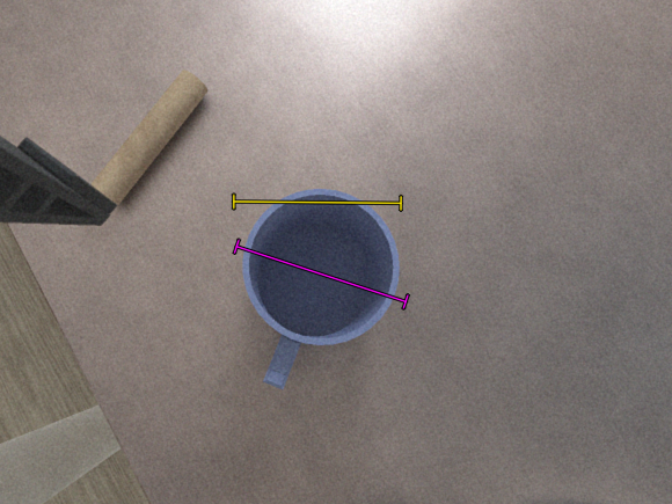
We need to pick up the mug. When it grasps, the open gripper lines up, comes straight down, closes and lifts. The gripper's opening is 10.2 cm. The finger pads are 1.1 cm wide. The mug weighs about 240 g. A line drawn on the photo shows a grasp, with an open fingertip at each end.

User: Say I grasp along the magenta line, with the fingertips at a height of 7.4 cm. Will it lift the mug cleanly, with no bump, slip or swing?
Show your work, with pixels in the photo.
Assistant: Open fingertips: (236, 246) and (405, 301)
Way in: clear.
The fingers overlap it by 1.1 cm from their tips.
Width at the pads: 8.6 cm
Once gripped, the pads press on it head-on.
Weight: about 240 g
Center of mass: (312, 282), 0.4 cm horizontally from the middle of where it's gripped
The pads can hold that.
Answer: Yes.
